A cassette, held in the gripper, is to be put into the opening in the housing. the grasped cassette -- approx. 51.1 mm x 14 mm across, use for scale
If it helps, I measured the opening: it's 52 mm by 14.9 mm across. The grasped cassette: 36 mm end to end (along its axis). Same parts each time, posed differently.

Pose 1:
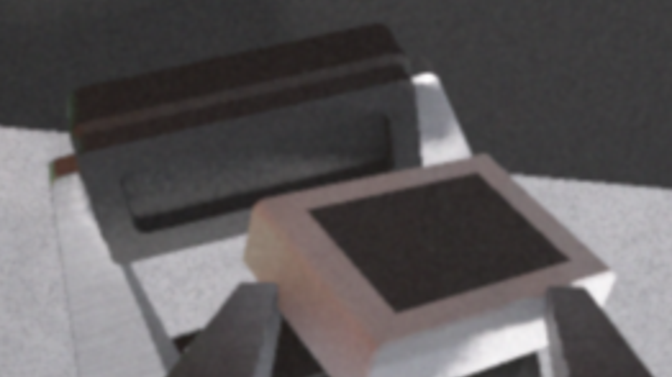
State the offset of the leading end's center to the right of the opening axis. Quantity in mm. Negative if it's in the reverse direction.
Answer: 16.7
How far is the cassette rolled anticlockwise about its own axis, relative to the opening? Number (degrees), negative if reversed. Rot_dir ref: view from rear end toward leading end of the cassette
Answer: -18
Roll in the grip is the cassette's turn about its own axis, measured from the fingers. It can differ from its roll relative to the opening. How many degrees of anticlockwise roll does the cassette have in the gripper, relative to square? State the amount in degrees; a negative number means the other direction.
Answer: -17
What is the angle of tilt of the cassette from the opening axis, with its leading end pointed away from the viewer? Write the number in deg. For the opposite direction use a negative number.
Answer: -13

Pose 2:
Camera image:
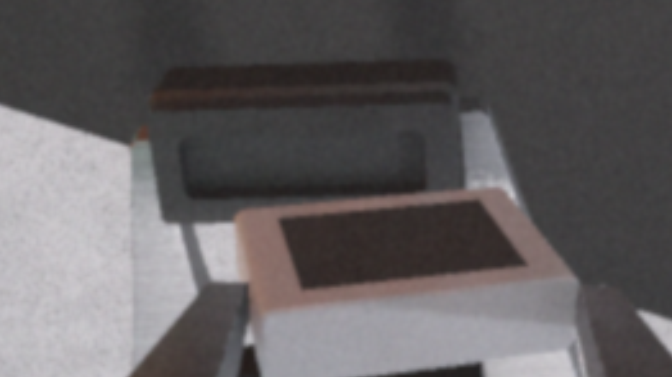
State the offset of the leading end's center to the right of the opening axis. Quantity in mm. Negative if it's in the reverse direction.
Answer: 15.7
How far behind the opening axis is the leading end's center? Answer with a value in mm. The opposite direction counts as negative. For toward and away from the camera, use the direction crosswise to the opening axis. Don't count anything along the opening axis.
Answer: -3.7
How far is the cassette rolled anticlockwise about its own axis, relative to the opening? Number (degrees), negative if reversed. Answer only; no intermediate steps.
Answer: -3
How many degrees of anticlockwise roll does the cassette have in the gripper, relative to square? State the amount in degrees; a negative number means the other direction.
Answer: -1
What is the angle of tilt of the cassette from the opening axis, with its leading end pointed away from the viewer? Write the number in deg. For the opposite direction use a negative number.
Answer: 4

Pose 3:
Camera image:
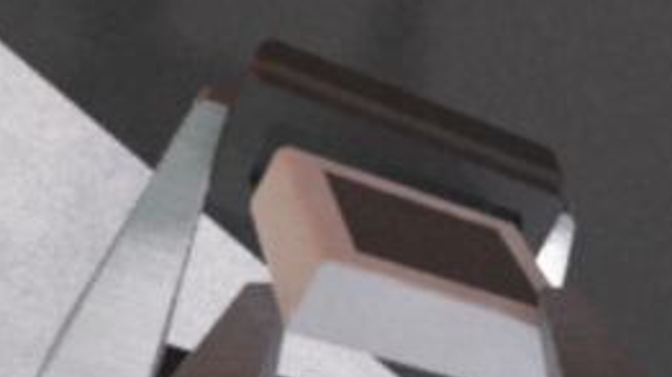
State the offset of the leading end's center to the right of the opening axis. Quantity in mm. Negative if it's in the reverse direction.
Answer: 0.3
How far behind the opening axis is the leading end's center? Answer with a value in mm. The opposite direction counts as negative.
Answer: 0.1
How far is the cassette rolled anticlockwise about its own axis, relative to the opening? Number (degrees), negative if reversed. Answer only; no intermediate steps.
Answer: -5
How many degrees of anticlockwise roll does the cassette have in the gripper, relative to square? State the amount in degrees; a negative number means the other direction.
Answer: -28
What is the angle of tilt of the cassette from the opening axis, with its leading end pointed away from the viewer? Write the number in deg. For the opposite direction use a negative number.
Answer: -6

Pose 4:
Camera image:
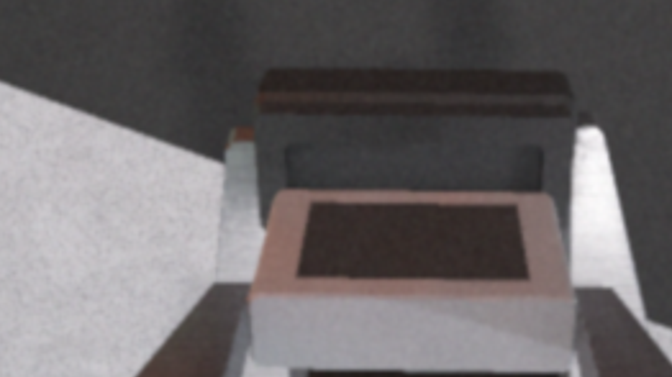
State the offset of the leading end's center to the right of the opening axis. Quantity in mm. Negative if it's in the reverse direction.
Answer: 0.0
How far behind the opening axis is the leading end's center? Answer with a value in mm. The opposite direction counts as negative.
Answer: 0.0
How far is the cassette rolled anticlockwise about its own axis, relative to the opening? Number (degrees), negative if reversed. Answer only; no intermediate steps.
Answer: 0
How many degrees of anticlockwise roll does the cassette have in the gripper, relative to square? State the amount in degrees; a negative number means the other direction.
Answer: 0
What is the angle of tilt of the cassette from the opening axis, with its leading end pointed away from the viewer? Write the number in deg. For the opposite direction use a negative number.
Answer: 0

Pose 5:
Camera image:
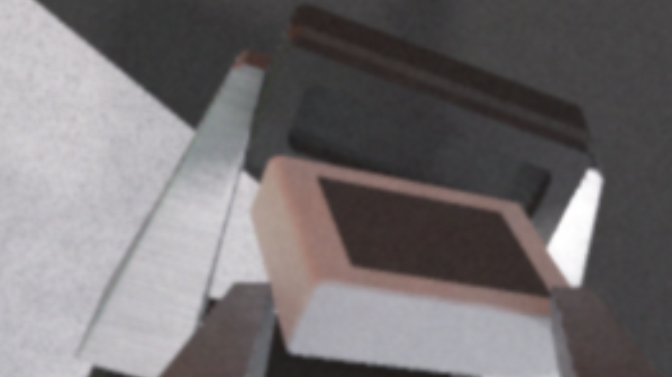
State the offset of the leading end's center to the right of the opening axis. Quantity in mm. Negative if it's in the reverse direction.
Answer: -5.5
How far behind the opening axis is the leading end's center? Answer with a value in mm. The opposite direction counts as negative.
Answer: 2.1
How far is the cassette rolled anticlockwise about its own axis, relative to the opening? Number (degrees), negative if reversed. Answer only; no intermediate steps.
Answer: 0
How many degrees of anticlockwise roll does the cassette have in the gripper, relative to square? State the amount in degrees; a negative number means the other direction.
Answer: -22
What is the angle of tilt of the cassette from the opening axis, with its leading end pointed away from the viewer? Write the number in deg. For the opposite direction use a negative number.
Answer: -7

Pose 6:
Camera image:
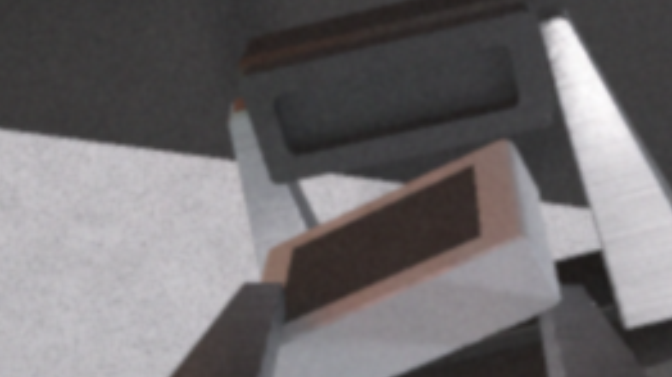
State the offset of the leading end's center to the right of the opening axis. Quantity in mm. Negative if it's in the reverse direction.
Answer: 1.9
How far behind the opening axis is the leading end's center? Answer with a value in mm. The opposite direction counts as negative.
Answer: 8.6
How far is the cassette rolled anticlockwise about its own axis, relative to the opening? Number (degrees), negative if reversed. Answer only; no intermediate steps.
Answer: 14
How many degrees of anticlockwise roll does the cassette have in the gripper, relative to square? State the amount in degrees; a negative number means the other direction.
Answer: 28
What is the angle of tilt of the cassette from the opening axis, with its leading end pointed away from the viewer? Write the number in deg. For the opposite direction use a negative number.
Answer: 0

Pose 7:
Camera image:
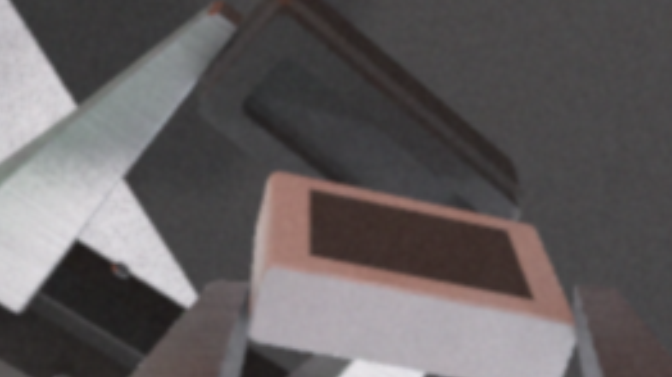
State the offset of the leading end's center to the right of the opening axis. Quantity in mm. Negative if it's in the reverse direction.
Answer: 6.1
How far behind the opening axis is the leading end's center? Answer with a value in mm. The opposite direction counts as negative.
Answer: 6.8
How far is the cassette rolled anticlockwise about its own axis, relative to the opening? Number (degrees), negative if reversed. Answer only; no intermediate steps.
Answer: 27
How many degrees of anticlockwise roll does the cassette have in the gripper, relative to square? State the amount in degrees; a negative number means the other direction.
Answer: -15
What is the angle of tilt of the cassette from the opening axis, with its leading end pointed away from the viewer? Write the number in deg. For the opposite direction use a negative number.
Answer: 1
